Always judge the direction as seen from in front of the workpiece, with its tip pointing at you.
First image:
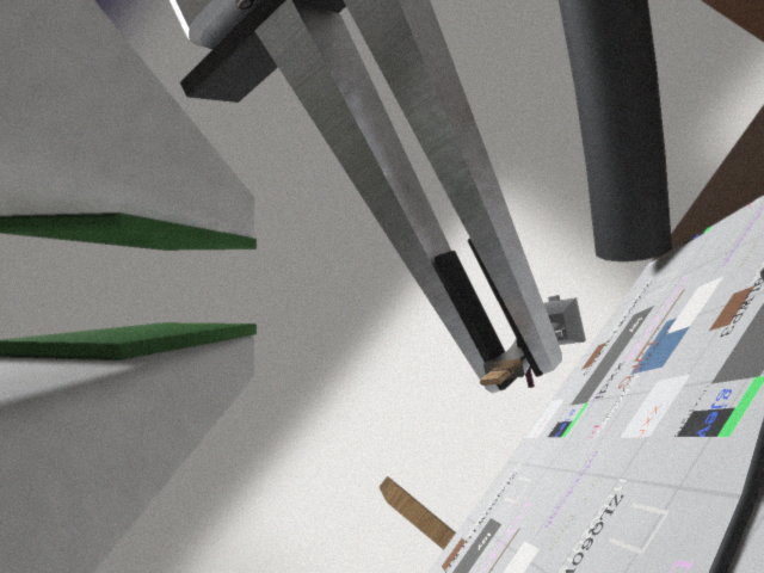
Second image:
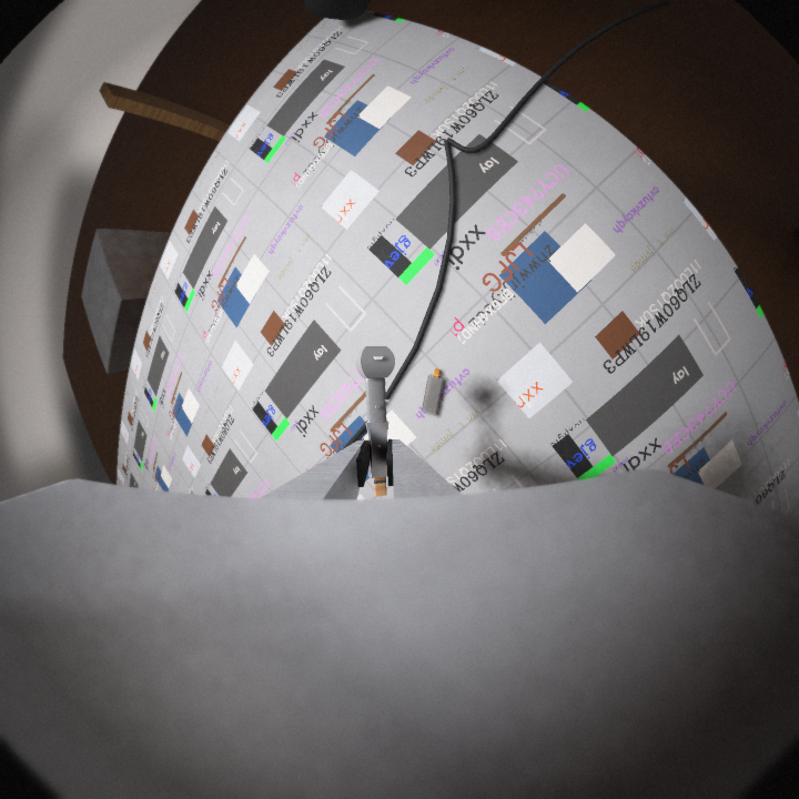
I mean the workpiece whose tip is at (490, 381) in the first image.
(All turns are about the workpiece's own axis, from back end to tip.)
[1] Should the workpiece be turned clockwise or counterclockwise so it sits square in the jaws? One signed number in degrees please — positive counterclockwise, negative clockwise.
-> 15
